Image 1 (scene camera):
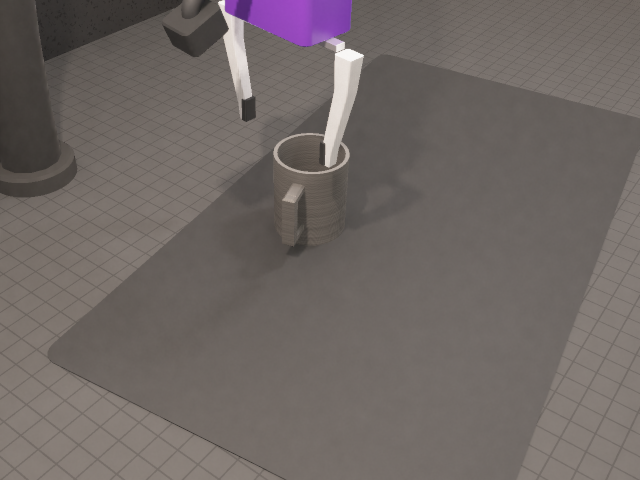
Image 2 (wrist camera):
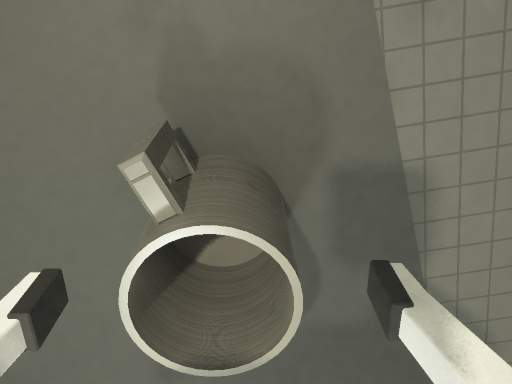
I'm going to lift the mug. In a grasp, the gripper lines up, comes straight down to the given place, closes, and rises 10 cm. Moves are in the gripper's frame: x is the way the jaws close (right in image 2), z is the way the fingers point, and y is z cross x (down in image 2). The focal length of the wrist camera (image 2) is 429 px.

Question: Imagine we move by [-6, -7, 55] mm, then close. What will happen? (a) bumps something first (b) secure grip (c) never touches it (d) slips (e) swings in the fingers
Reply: b

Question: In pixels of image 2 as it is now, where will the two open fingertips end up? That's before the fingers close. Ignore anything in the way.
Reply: [97, 195] and [320, 190]

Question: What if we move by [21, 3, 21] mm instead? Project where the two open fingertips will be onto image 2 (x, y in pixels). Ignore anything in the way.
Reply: [147, 255] and [408, 249]

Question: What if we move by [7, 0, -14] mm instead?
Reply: [72, 314] and [405, 304]

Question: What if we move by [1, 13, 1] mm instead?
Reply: [77, 316] and [367, 308]

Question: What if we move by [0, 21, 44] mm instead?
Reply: [114, 265] and [336, 259]
